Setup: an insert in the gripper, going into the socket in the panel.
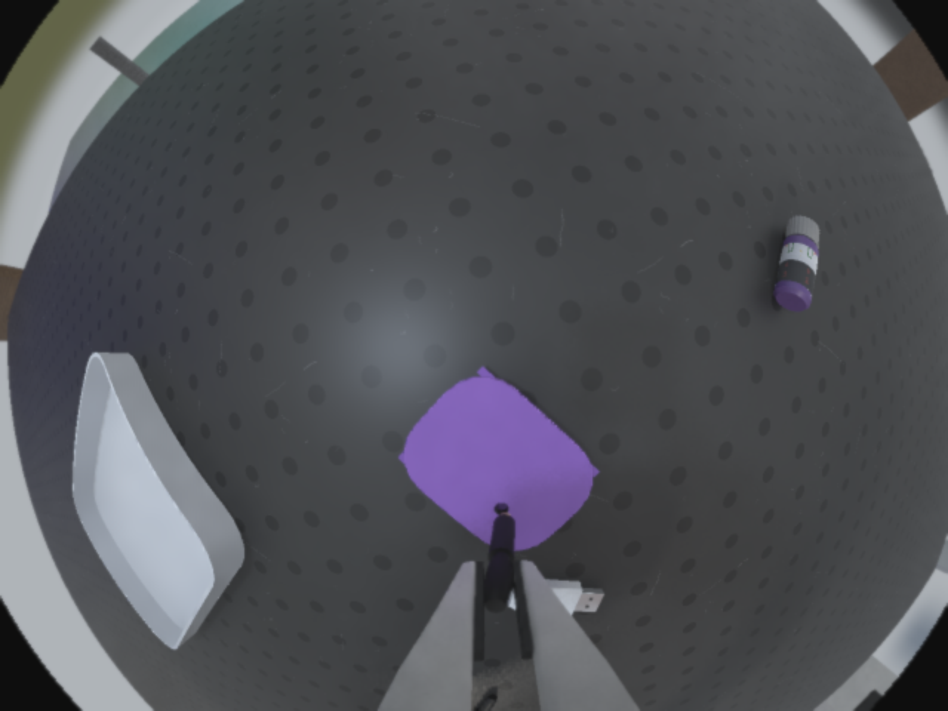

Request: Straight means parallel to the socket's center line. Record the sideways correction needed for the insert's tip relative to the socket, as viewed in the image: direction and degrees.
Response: Left, 3.1°
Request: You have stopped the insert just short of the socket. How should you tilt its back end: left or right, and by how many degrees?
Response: Right, 3.1°
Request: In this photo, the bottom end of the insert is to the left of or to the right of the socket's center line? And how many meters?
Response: 0.0013 m right
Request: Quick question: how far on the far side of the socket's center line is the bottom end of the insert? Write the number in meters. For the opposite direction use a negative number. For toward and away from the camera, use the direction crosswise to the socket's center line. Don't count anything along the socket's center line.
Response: 0.0013
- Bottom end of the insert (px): [505, 517]
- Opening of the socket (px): [501, 509]
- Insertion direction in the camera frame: [0.07, 0.04, 1.00]
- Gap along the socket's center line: 0.0047 m
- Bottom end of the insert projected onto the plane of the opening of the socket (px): [504, 511]
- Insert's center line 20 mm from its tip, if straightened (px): [505, 545]
